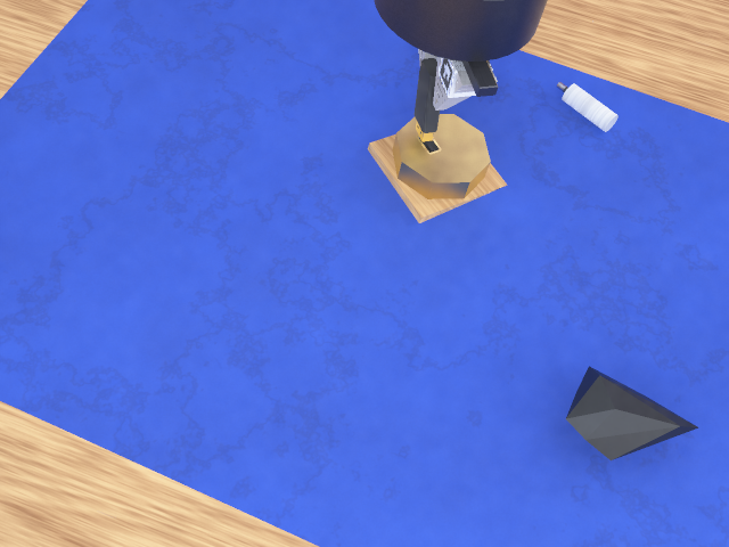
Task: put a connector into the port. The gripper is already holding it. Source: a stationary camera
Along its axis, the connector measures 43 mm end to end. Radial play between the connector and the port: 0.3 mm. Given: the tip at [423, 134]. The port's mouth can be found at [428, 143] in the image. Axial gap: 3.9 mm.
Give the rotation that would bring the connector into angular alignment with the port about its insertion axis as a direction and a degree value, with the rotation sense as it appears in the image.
anticlockwise 15 deg

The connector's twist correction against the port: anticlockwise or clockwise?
The twist correction is anticlockwise.

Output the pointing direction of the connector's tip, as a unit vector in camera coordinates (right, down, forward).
[-0.06, 0.67, 0.74]

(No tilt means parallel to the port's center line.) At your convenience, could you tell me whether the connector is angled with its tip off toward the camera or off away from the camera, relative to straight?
Toward

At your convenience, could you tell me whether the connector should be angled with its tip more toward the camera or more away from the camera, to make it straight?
Away

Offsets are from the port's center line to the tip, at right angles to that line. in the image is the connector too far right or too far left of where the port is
too far left

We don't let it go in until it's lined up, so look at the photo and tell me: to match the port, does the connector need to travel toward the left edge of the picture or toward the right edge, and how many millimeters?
Toward the right edge, 4 mm

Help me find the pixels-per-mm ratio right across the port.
1.9

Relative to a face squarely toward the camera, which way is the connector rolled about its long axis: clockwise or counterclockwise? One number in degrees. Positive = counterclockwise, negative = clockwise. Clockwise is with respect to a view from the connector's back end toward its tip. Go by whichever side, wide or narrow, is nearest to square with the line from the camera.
23

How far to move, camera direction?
1 mm toward the camera.

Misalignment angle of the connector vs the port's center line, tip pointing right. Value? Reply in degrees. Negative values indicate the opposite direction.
6

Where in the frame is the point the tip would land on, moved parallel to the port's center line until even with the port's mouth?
[422, 139]

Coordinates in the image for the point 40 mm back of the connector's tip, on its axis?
[432, 72]

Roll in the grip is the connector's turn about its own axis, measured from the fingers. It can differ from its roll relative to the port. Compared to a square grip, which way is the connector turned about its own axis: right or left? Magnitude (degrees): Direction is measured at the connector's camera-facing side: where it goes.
right, 1 degree

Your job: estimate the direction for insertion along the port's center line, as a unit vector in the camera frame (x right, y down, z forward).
[-0.14, 0.55, 0.82]

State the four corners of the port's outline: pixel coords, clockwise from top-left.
[417, 136], [427, 133], [439, 149], [429, 152]
